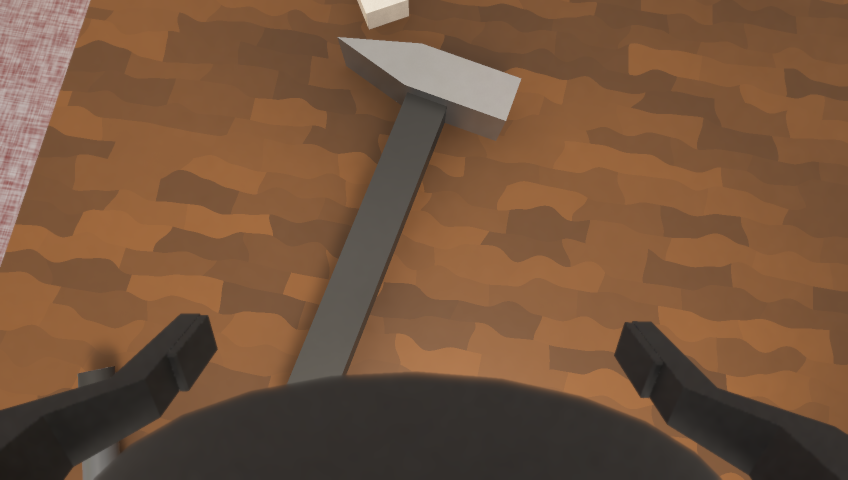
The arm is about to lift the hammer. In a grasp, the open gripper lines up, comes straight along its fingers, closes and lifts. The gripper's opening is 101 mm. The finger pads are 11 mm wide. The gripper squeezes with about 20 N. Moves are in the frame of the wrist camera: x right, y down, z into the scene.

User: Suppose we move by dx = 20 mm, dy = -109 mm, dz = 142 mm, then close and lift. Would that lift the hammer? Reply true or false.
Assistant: true
